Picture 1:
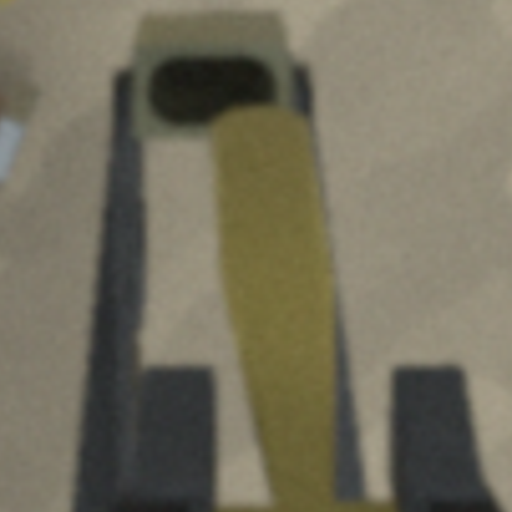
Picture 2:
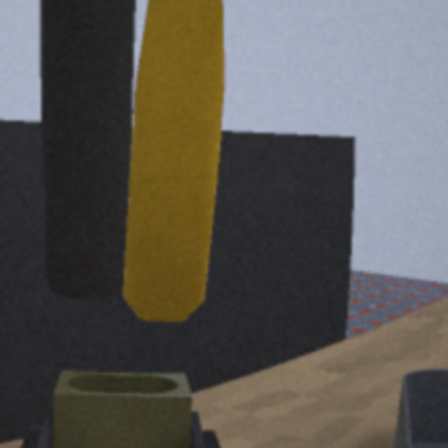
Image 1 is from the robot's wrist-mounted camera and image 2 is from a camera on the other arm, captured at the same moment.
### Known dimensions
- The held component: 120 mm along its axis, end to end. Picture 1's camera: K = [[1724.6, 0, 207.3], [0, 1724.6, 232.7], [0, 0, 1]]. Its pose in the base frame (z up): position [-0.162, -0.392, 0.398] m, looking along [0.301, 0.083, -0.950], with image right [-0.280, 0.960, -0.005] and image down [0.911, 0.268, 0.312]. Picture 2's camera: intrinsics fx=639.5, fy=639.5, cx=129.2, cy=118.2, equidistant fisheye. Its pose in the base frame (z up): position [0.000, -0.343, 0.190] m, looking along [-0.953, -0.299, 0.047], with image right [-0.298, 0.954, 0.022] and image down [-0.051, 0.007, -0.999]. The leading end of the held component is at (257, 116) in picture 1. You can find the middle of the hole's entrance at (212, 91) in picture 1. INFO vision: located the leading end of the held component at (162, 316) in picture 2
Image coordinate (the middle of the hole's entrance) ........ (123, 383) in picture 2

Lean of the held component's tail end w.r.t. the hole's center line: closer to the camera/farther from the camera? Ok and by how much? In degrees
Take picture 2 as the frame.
18.9 degrees closer
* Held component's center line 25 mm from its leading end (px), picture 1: (268, 211)
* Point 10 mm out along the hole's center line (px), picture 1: (212, 103)
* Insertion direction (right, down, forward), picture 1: [0.00, -0.25, 0.97]
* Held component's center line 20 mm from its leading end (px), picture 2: (171, 210)
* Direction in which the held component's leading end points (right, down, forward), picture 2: [-0.05, 0.97, 0.22]
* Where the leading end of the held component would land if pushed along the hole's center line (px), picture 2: (159, 387)
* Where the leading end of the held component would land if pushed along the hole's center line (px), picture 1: (255, 100)
